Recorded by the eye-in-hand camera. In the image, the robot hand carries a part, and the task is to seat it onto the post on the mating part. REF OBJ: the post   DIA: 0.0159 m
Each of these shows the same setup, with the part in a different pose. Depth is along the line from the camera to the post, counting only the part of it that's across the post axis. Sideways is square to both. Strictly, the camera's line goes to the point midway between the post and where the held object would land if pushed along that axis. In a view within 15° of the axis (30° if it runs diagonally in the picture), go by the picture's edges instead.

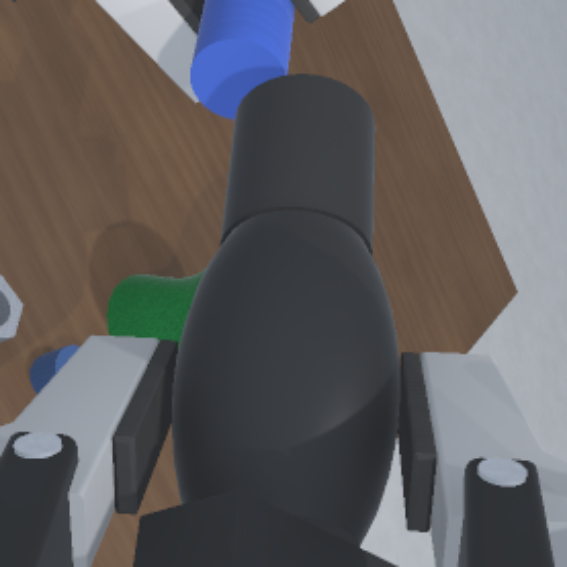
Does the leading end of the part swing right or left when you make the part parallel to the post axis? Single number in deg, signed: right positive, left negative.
1
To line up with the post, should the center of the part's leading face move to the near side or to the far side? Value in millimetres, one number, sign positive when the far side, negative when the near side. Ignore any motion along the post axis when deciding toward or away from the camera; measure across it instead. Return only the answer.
2.1
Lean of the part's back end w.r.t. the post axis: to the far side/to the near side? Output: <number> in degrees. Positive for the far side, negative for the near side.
7

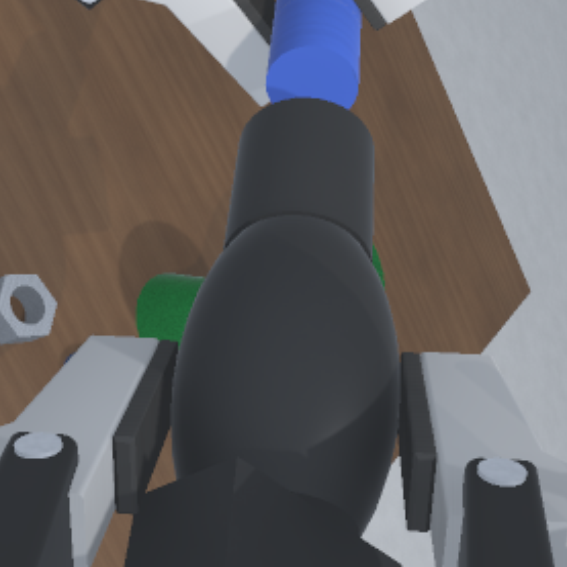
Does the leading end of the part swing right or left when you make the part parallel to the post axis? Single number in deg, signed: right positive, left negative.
0
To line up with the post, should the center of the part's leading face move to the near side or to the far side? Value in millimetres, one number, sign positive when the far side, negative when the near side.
0.0
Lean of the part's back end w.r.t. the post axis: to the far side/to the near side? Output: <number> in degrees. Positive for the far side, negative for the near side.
0

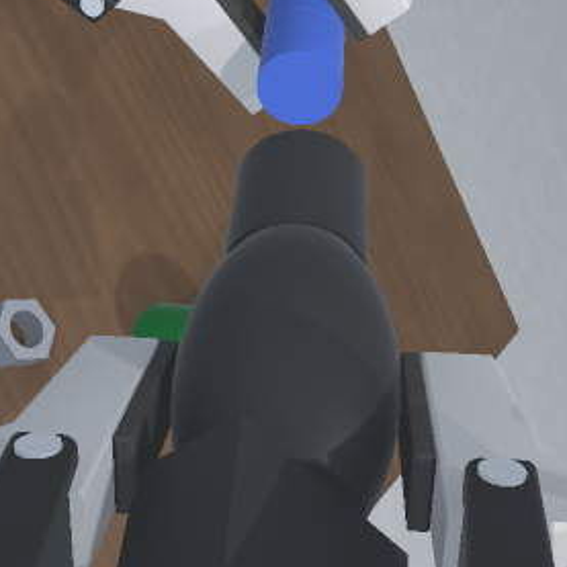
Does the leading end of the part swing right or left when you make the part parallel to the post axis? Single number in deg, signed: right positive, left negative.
0
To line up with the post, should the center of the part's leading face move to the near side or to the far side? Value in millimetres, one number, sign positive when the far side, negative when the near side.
0.3
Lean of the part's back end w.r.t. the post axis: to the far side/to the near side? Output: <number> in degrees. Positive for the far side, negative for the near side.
-6

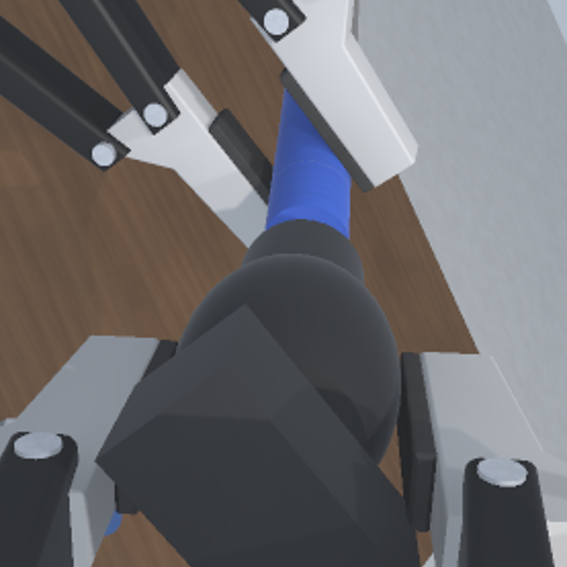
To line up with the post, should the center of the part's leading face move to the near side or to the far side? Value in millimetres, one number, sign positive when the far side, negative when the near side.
1.6
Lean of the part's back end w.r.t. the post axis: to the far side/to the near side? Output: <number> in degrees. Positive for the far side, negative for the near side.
-23

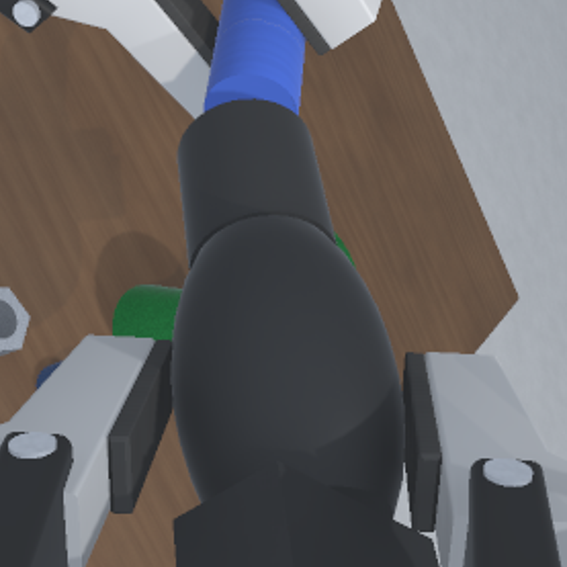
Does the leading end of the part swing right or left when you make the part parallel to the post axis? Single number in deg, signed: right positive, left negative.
12
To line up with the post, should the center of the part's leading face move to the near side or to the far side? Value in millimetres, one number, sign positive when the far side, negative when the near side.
0.2
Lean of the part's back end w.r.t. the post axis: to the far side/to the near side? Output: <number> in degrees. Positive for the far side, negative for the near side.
-2

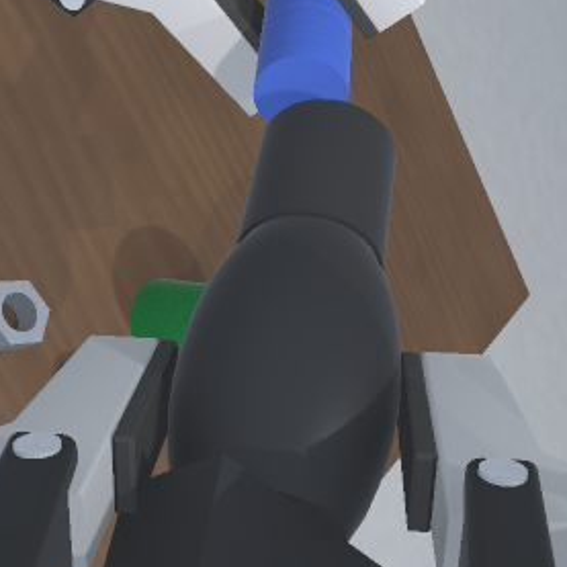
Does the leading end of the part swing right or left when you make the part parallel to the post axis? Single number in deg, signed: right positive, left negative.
-4
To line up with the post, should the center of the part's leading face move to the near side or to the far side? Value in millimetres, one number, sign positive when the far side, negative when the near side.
-1.6

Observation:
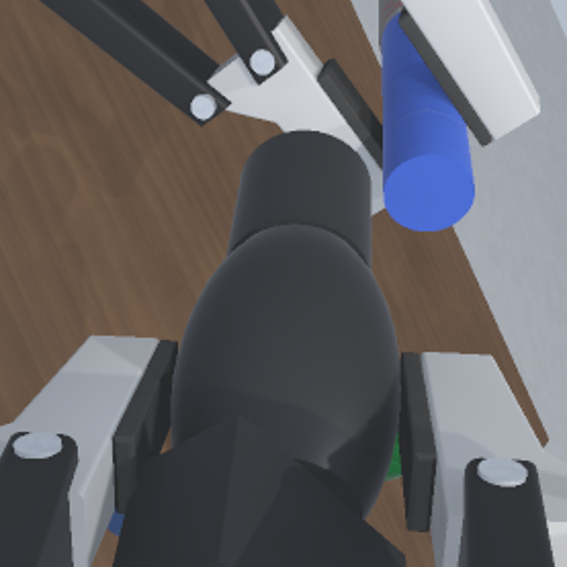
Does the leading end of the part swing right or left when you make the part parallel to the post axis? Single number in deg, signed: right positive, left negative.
0
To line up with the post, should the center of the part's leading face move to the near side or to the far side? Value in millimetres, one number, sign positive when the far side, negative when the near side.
6.8
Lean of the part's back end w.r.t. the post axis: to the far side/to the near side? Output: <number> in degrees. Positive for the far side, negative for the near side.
0

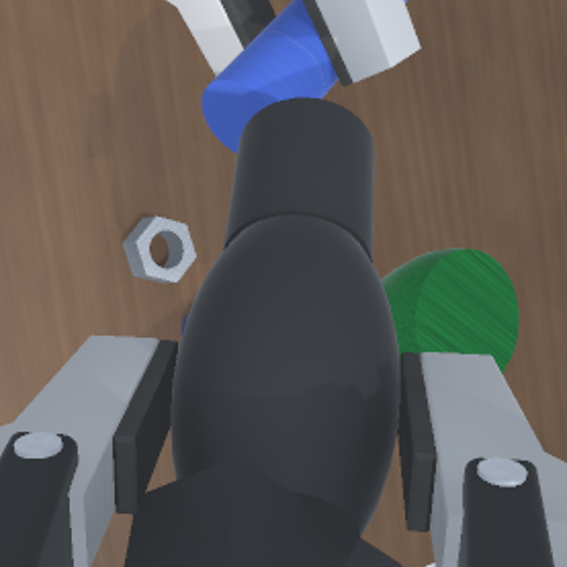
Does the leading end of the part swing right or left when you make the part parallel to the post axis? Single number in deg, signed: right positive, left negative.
22
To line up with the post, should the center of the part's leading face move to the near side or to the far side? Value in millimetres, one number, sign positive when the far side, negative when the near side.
11.9
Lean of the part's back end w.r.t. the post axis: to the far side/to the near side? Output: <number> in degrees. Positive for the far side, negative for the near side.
-15
